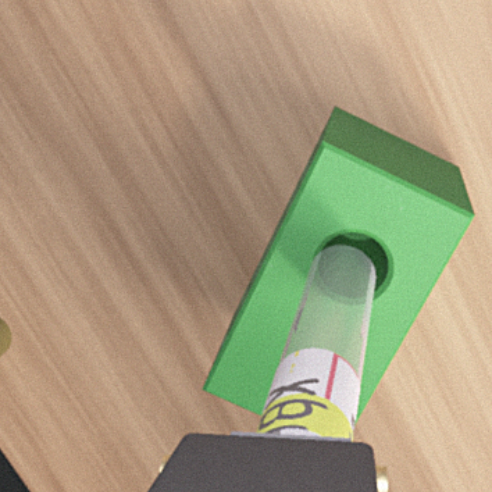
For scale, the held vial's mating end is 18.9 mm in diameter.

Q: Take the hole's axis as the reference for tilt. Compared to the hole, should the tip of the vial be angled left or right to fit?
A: Left.
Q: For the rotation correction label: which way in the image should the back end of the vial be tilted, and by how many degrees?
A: Right, 2°
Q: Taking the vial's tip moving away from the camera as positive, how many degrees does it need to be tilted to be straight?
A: 4°
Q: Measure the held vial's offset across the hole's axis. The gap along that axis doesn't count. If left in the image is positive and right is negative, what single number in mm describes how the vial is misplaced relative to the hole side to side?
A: +2.7 mm
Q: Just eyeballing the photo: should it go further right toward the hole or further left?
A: It should go further right.
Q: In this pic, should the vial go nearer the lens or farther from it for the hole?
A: Nearer
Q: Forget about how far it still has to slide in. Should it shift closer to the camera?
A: Yes
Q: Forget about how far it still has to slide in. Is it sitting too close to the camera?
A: No
